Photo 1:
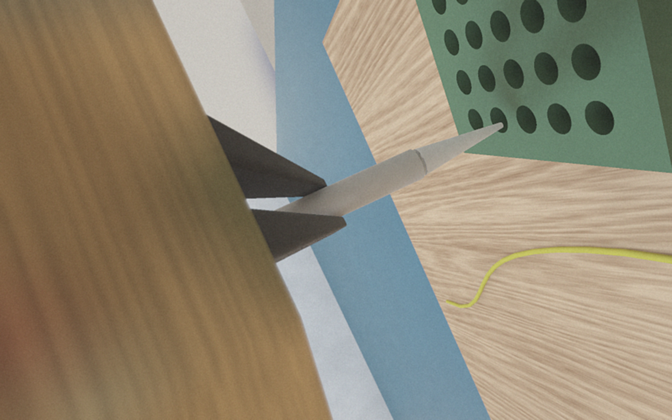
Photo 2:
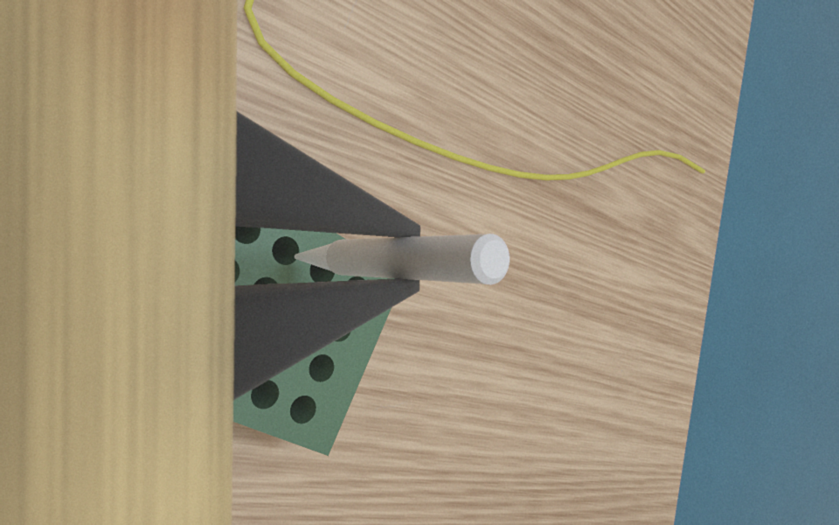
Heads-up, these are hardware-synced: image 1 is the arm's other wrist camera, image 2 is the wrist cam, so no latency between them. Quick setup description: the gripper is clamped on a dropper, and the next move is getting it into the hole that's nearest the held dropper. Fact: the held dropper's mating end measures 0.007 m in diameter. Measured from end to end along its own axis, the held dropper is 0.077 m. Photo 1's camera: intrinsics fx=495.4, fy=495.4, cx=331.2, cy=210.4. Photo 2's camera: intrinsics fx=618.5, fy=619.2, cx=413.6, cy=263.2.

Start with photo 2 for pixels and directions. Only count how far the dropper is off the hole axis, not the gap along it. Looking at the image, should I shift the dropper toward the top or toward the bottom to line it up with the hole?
Shift it toward the top of the image.
